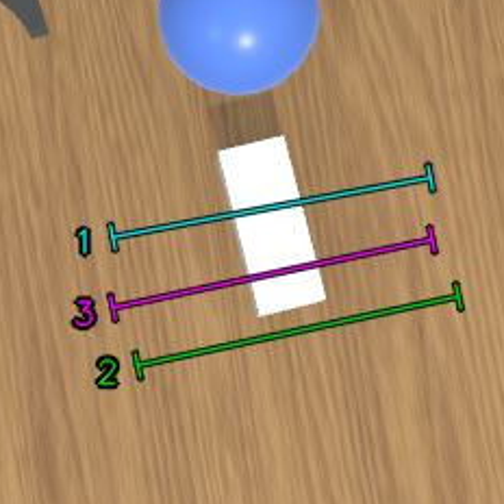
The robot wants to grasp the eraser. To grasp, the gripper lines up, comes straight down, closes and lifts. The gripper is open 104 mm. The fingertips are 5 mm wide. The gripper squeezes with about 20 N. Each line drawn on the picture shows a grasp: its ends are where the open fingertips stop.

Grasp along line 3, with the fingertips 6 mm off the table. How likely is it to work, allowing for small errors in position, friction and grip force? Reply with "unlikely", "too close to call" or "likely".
likely
